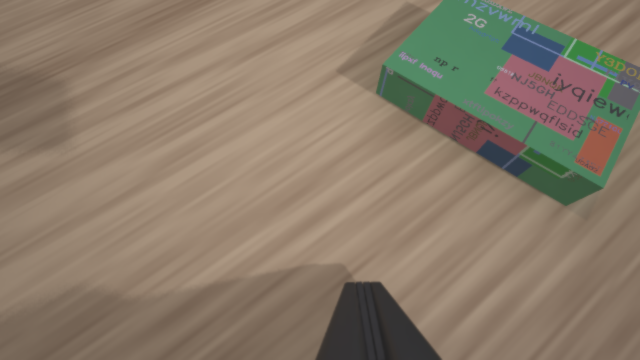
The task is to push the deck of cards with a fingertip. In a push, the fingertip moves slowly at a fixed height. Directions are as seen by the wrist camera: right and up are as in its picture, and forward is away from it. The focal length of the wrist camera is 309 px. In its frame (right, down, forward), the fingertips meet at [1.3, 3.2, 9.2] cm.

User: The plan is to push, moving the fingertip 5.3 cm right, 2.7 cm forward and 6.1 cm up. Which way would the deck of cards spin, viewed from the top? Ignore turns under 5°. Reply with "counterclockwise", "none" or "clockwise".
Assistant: none

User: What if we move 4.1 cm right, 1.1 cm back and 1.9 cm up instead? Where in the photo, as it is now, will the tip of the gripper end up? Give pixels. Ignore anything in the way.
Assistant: [526, 231]

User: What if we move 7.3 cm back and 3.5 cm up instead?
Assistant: [525, 128]

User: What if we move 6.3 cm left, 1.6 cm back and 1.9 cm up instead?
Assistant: [116, 232]

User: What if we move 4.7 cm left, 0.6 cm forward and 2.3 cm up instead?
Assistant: [210, 207]
